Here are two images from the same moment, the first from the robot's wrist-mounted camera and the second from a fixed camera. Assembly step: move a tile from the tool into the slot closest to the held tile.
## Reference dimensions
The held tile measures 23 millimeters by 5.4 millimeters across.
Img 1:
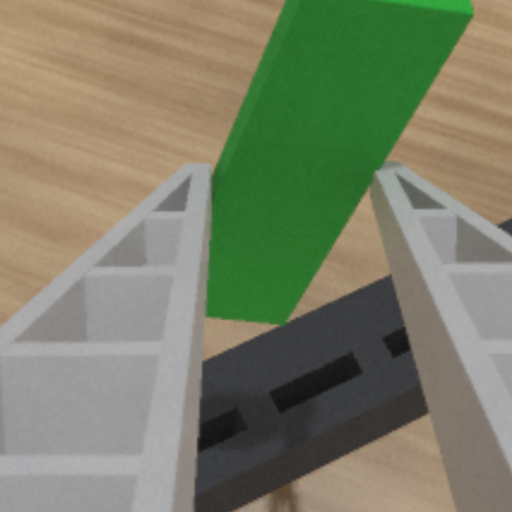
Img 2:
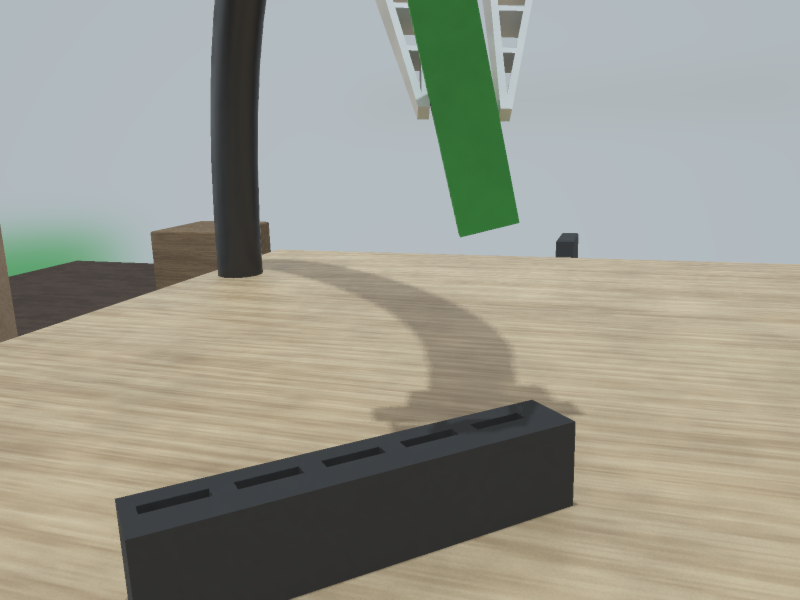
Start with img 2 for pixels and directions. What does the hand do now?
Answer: Swing the tile's tail end 11° to the right and 8° further from the camera, pivoting on its bottom. Roll it 26° anticlockwise, as seen from its tail end. Shift the tile 3.8 mm to the right and 2.9 mm further from the camera. Then slide it straight in.
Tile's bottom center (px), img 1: [224, 306]
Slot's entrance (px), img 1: [198, 438]
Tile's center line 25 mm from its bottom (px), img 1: [258, 240]
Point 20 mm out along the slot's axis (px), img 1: [199, 413]
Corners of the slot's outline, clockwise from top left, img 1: [149, 448], [237, 406], [248, 428], [159, 471]
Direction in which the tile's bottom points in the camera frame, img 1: [-0.22, 0.63, 0.75]
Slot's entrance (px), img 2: [497, 420]
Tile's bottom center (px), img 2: [488, 228]
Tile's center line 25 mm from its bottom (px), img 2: [475, 164]
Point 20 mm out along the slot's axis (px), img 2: [498, 374]
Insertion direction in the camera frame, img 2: [0.03, 0.97, 0.23]
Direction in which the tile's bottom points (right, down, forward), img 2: [0.24, 0.92, 0.33]
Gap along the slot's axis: 79.7 mm
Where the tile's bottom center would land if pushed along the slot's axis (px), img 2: [488, 423]
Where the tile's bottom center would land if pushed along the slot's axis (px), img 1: [216, 429]
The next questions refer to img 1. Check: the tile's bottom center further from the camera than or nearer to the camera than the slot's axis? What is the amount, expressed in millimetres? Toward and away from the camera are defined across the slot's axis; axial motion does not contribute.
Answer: Further, 2.4 mm
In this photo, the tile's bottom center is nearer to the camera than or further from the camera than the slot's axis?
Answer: Further
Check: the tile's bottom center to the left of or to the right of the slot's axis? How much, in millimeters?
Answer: Right, 4.1 mm
